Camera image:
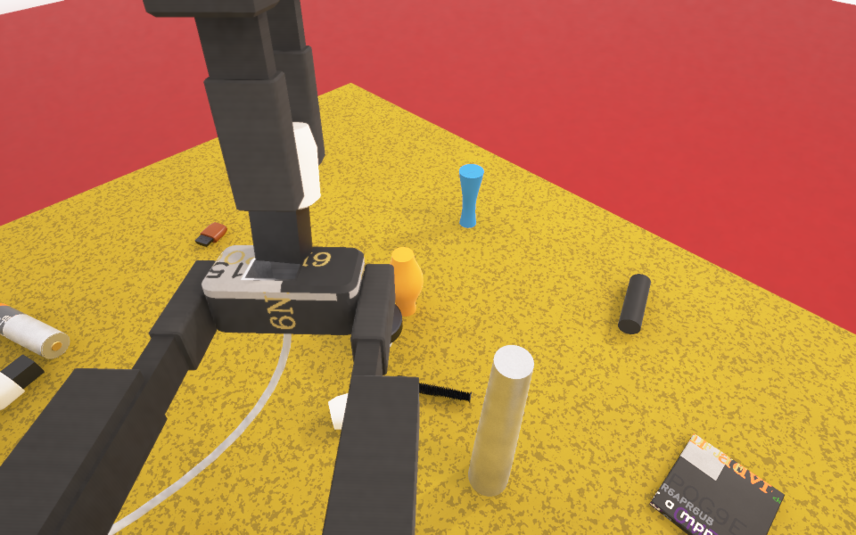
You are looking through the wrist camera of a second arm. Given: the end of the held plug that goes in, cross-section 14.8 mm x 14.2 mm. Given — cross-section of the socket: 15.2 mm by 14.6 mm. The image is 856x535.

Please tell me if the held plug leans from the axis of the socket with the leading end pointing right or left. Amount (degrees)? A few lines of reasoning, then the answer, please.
Leading end at (288, 252)
10 mm back along its center line: (285, 221)
If it were straight, that would be at (282, 224)
The difference has a component of 2.6 px right
At about 3.49 px/mm, that's 2.6 / 3.49 = 0.7 mm
Its tail end leans asin(0.7 / 10) = 4° that way, so its leading end points left
Answer: left, 4 degrees
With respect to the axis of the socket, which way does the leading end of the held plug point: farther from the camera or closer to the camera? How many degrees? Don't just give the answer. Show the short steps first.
Leading end at (288, 252)
10 mm back along its center line: (285, 221)
If it were straight, that would be at (282, 224)
The difference has a component of 2.6 px farther from the camera
At about 1.66 px/mm, that's 2.6 / 1.66 = 1.6 mm
Its tail end leans asin(1.6 / 10) = 9° that way, so its leading end points closer to the camera
Answer: closer, 9 degrees
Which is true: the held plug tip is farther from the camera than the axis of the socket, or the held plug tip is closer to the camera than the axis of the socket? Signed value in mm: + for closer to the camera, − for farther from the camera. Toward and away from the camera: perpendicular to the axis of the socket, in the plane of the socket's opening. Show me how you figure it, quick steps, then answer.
Leading end at (288, 252), socket at (276, 263)
Gap along the axis ≈ 1.4 mm
Pushed straight in, it lands at (289, 256)
Its miss has a component of 4.9 px farther from the camera
Scale that way ≈ 1.8 px/mm
Offset = 4.9 / 1.8 = 2.7 mm
Answer: -2.7
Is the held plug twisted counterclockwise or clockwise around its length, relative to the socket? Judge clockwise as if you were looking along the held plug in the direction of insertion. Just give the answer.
clockwise
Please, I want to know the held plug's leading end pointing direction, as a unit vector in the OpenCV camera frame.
[-0.02, 0.90, 0.44]
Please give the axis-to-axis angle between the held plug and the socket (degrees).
10 degrees
